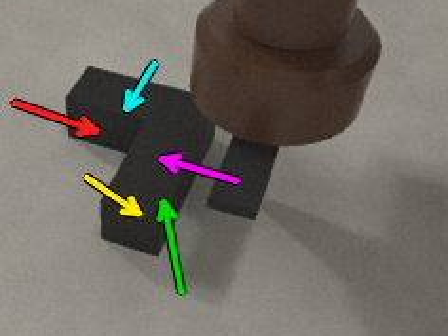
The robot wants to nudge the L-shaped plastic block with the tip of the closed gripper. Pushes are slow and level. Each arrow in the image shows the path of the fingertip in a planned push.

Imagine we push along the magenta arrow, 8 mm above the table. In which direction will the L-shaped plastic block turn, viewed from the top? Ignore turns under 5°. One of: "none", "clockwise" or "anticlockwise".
none

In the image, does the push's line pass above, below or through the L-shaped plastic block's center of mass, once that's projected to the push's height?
Through it

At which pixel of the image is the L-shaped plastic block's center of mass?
(145, 147)

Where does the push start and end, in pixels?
From (236, 180) to (162, 159)
